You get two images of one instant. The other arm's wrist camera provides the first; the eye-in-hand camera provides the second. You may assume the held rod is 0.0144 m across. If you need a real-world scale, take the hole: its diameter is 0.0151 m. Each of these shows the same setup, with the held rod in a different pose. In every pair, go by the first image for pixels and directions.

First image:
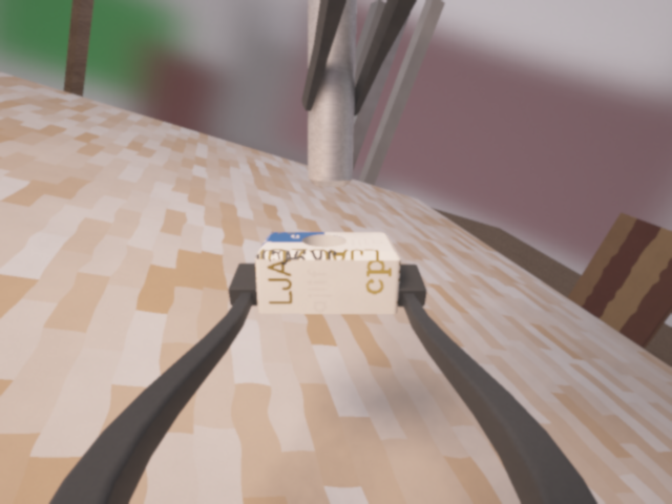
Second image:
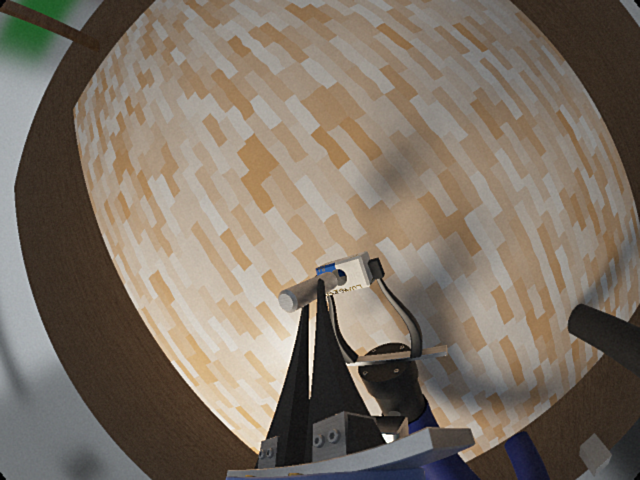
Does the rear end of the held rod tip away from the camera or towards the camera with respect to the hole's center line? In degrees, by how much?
Away, 4°
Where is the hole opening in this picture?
(324, 240)

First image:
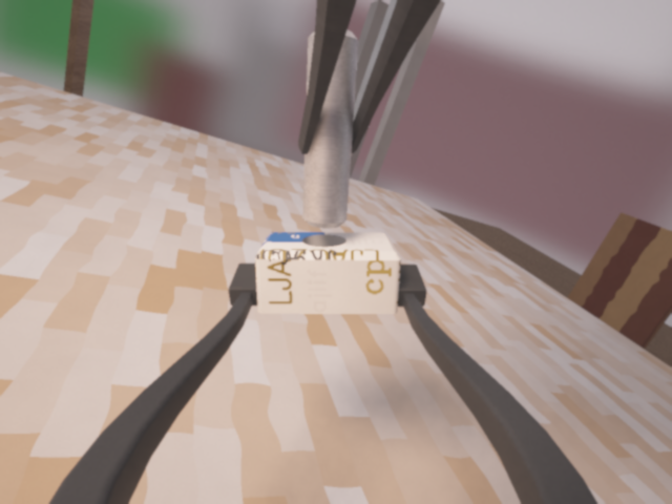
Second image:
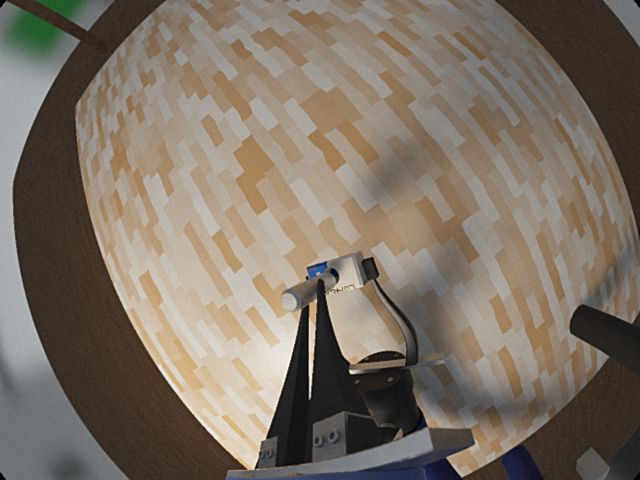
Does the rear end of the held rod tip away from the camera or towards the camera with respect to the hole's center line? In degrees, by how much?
0°
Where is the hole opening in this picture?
(324, 240)

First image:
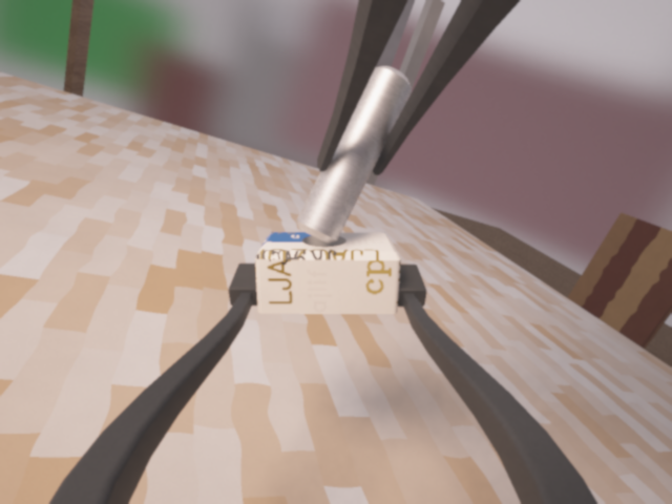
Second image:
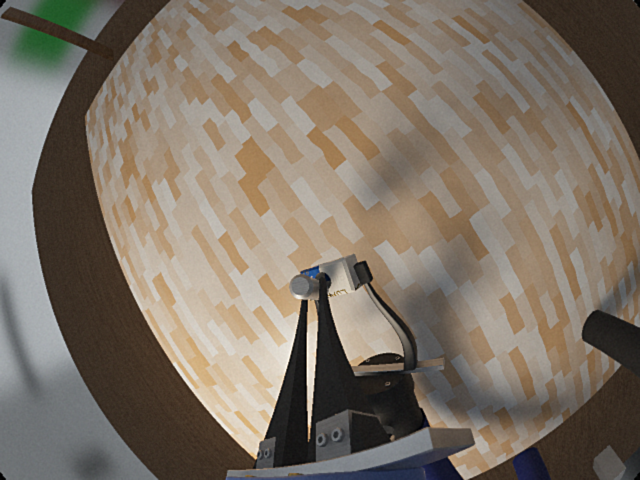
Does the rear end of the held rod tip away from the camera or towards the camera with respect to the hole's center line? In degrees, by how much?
Away, 15°
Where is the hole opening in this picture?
(324, 240)

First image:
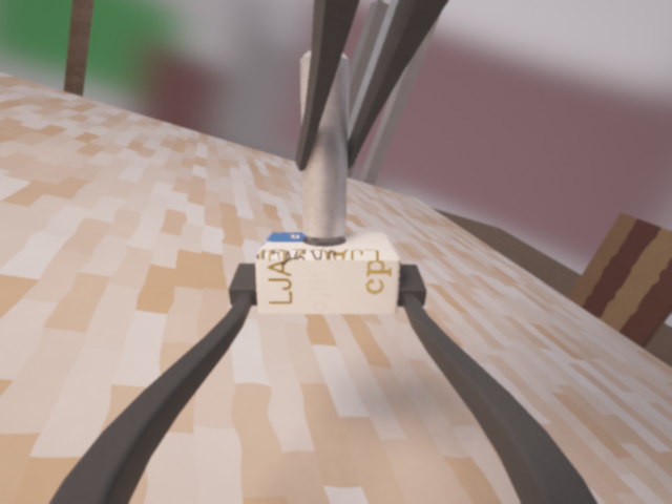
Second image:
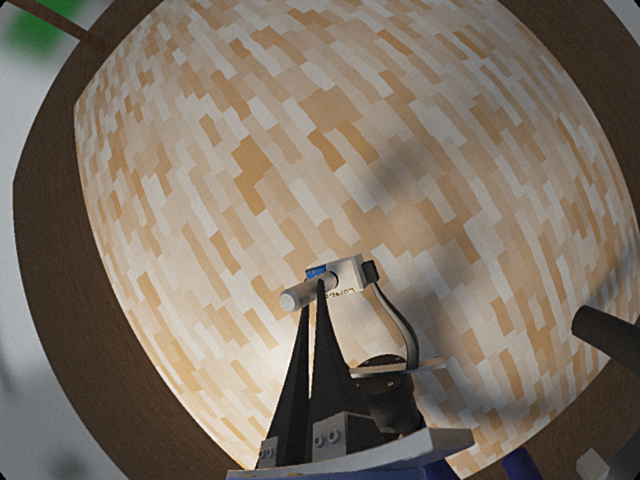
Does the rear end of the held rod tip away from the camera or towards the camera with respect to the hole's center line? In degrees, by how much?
0°
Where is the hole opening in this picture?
(324, 240)

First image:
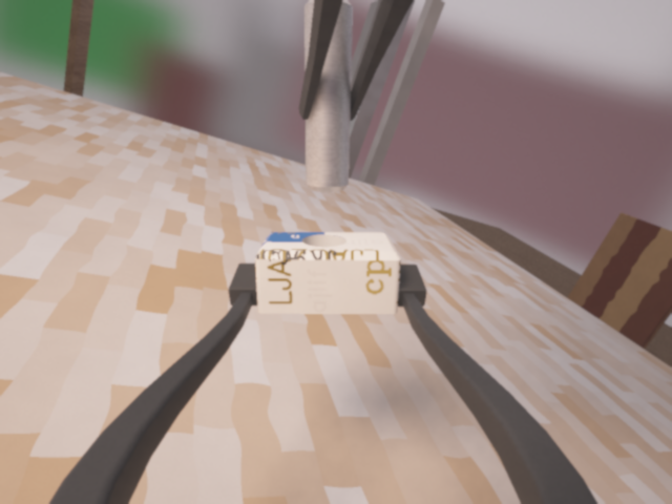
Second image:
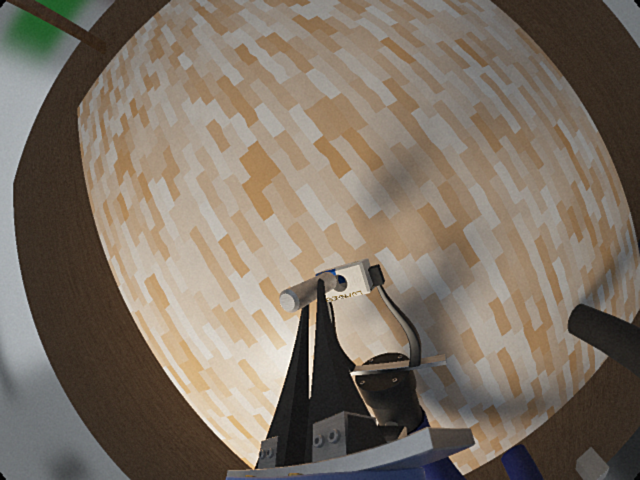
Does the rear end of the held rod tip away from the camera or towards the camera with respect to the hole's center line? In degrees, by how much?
0°
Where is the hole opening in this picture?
(324, 240)

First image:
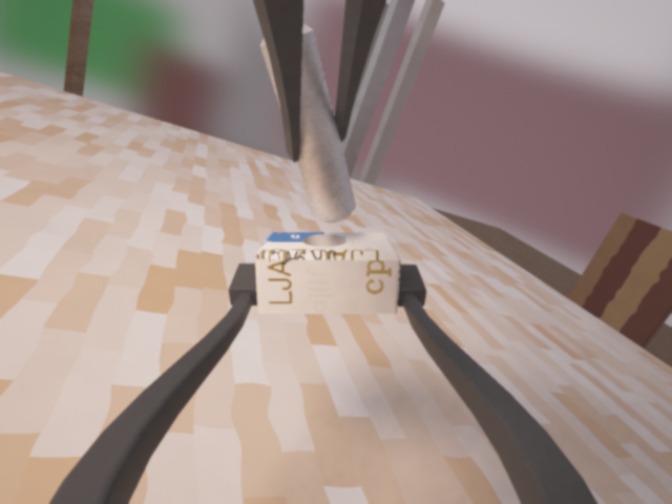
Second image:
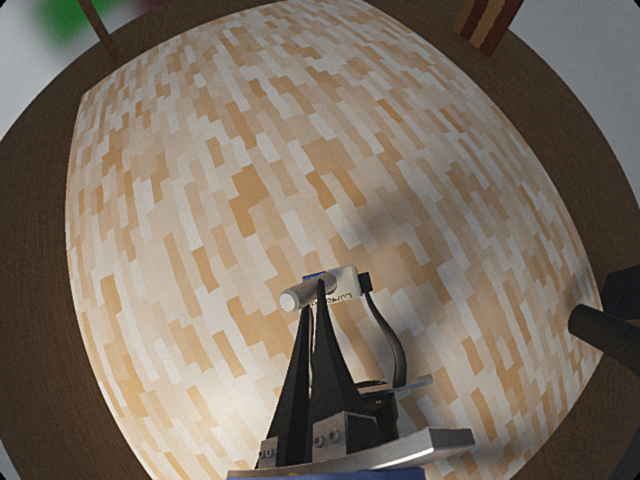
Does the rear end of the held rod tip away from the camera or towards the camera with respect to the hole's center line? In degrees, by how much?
Towards, 15°
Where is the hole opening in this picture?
(324, 240)
